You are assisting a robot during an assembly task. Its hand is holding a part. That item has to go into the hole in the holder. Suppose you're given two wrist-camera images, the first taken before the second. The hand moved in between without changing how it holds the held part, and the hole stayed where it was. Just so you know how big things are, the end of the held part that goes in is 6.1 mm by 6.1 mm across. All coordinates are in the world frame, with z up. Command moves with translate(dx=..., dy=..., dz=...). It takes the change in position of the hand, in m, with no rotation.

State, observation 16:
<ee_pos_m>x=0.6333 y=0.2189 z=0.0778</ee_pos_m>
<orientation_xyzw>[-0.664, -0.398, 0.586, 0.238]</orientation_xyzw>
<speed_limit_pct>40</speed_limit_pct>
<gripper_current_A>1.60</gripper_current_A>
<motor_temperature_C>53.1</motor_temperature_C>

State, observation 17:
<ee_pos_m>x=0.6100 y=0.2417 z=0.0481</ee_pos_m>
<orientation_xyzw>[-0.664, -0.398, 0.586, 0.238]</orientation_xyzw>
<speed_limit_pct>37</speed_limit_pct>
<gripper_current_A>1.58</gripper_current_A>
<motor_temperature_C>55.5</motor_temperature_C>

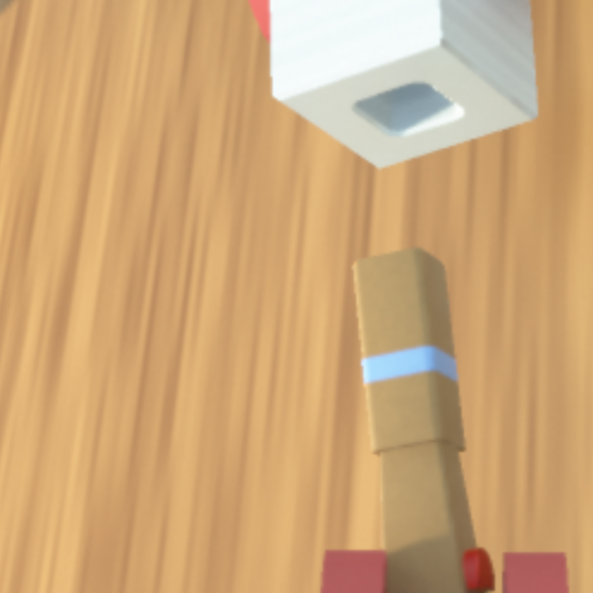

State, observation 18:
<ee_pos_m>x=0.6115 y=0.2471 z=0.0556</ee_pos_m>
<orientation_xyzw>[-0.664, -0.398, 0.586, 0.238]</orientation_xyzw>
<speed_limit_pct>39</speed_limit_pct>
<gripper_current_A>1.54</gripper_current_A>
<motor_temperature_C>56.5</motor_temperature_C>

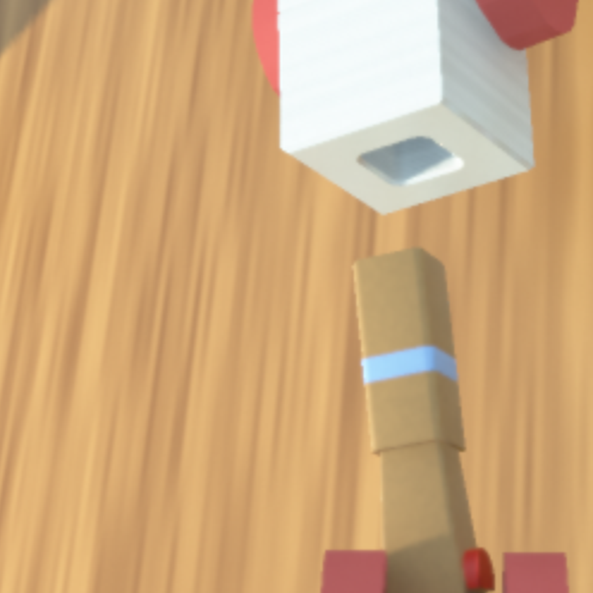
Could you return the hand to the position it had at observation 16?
translate(dx=0.0218, dy=-0.0282, dz=0.0222)
